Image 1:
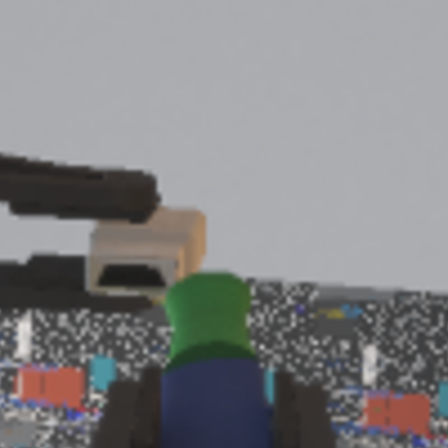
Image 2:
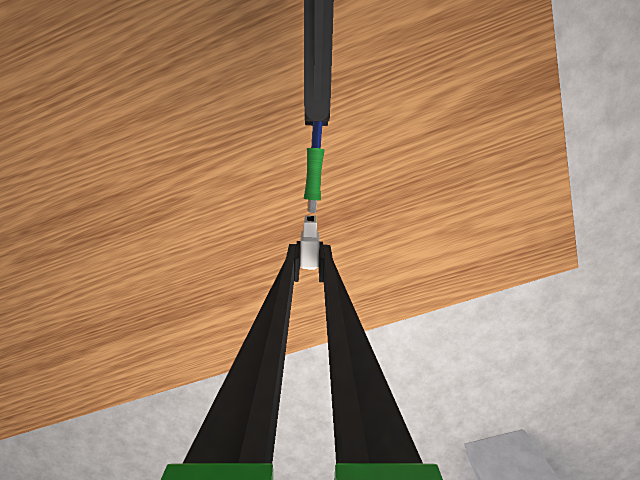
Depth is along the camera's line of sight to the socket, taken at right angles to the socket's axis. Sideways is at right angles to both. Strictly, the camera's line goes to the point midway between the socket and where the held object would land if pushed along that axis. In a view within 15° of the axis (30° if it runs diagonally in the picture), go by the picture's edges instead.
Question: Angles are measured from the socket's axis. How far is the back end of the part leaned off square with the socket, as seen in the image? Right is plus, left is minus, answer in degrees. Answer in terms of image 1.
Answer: 7.8°
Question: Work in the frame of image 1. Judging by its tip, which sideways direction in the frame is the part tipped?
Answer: Left
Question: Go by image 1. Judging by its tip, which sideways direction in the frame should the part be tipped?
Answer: Right
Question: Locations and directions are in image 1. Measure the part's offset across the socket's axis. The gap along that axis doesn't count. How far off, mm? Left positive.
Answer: -10.3 mm
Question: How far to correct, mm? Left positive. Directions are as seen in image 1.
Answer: 10.3 mm
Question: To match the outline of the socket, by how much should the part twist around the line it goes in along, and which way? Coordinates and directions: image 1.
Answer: Clockwise, 9.9°.
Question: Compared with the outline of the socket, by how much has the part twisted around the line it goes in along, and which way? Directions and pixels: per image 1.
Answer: Anticlockwise, 9.9°.
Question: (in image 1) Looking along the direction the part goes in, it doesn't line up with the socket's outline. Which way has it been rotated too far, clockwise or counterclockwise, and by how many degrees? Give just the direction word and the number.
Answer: counterclockwise 9.9
